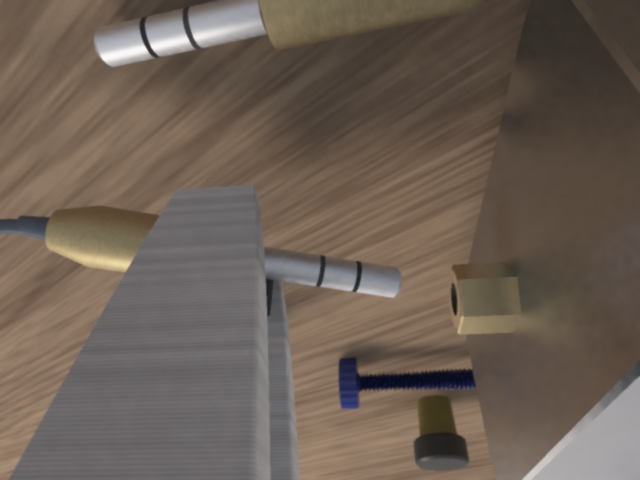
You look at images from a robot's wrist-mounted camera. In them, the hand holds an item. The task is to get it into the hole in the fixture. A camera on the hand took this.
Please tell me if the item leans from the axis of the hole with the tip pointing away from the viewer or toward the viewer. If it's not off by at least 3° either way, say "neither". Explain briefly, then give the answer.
If it were straight, the item would be seen about 86° from end-on
It's seen about 71° from end-on
Its tail end leans 86 - 71 = 15° toward the viewer, so its tip points away from the viewer
Answer: away

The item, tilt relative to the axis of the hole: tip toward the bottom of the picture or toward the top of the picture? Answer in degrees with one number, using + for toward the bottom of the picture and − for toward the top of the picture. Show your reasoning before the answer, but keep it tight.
Tip at (398, 283)
50 mm back along its center line: (152, 244)
If it were straight, that would be at (168, 294)
The difference has a component of 45.1 px toward the top of the picture
At about 4.87 px/mm, that's 45.1 / 4.87 = 9.3 mm
Its tail end leans asin(9.3 / 50) = 11° that way, so its tip points toward the bottom of the picture
Answer: 11

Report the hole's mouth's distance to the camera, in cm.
10.0 cm

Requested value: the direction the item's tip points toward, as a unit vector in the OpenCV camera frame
[0.97, 0.16, 0.16]

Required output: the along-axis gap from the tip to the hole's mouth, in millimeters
11.2

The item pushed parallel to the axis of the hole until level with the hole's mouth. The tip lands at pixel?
(453, 280)
